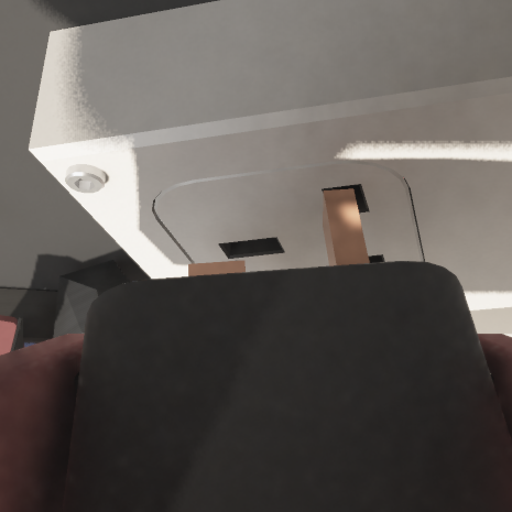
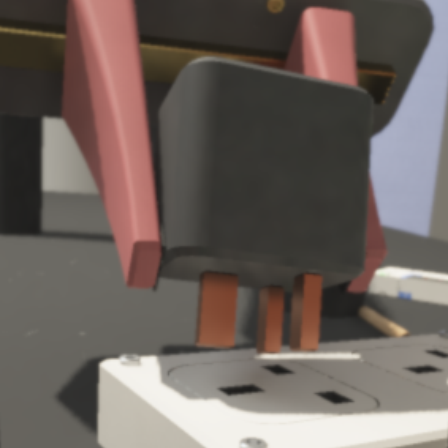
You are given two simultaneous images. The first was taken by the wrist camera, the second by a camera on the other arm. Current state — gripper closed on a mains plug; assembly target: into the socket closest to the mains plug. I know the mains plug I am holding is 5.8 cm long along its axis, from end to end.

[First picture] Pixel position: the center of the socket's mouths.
(298, 243)

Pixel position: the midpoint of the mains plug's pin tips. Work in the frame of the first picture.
(269, 265)

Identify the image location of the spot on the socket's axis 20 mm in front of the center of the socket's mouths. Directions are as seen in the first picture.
(299, 366)

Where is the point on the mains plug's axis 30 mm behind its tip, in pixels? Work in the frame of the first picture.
(286, 451)

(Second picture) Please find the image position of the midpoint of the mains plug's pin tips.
(245, 349)

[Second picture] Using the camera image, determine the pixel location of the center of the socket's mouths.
(269, 386)

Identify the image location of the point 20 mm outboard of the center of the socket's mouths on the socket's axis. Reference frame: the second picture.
(277, 298)

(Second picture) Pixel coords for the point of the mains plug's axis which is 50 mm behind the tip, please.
(259, 136)

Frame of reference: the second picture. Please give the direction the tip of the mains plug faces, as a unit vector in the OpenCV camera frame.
[-0.07, 0.99, -0.08]

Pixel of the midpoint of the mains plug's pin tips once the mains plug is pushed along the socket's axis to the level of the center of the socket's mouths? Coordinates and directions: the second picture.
(243, 378)

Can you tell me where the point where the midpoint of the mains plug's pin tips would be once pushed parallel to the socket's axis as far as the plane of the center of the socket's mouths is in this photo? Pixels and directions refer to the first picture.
(270, 223)

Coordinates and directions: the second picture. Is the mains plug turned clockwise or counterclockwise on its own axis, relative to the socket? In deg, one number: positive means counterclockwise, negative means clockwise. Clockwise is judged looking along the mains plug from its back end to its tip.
-14

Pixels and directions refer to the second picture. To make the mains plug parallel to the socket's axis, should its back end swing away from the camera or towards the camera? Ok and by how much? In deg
towards, 18°

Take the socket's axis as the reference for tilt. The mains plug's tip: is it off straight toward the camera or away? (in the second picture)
Toward, by 18°.

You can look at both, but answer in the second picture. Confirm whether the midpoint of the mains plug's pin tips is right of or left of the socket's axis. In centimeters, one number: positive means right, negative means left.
-0.61

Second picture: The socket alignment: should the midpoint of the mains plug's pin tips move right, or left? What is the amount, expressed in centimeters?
right, 0.61 cm

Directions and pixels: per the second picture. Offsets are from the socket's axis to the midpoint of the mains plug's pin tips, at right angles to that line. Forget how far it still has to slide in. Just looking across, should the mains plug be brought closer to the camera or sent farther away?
closer

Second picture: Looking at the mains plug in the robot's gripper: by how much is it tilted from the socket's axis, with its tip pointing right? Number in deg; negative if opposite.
1

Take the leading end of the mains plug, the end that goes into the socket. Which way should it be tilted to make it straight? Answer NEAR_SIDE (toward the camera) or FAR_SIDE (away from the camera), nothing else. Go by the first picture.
NEAR_SIDE

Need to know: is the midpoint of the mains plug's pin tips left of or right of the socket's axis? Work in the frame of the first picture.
left

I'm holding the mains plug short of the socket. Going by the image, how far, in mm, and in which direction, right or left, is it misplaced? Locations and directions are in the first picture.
4.3 mm, left
